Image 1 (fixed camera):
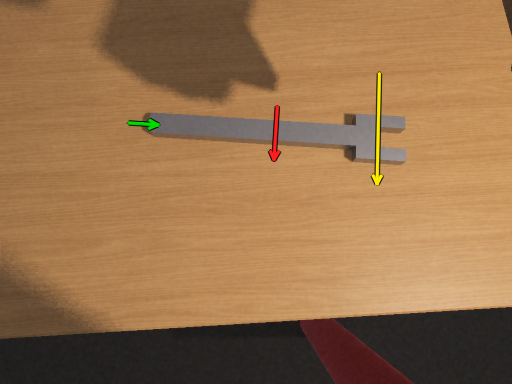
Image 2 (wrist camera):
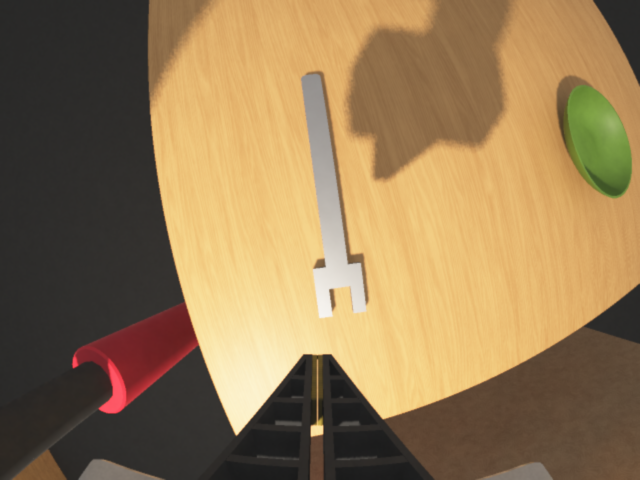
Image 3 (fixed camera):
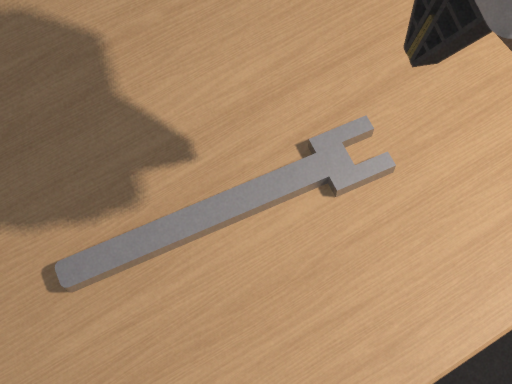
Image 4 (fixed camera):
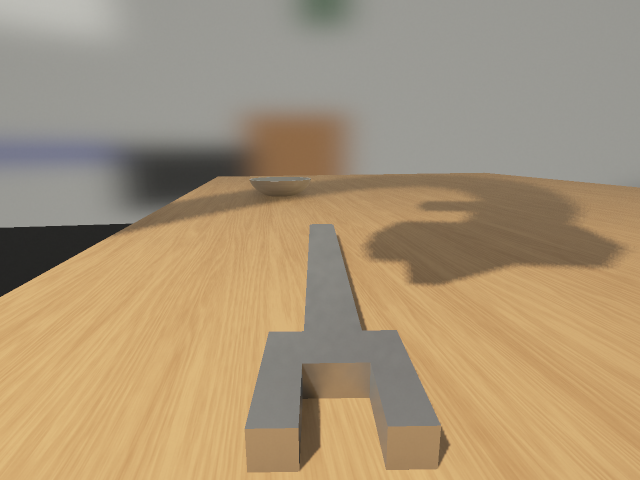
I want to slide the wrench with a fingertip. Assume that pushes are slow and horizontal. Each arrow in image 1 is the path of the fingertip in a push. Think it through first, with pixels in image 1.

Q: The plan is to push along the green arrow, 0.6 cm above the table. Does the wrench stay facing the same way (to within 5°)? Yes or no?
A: Center of mass: (287, 133)
Path: (129, 122) to (157, 124)
The line of the push goes through the center of mass.
That leaves almost no lever to turn it.
Answer: Yes
